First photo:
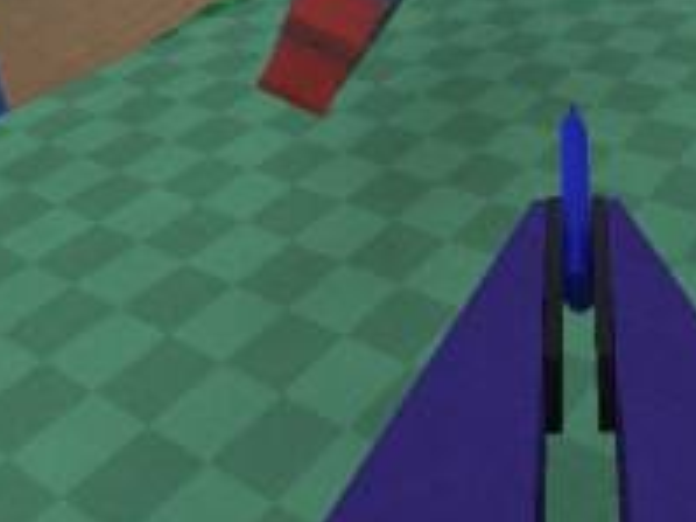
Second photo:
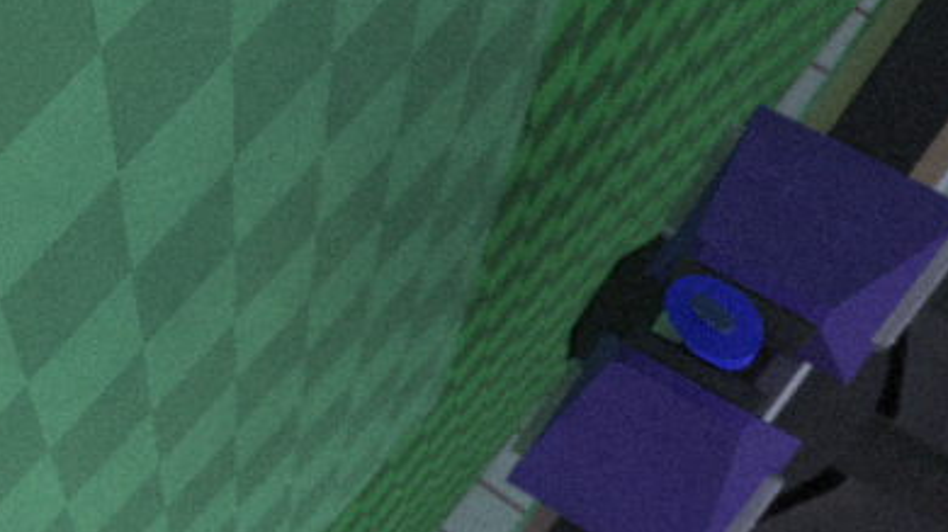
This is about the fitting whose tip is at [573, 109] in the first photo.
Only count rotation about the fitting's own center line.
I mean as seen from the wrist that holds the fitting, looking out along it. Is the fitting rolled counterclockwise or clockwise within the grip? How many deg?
8.4 deg counterclockwise
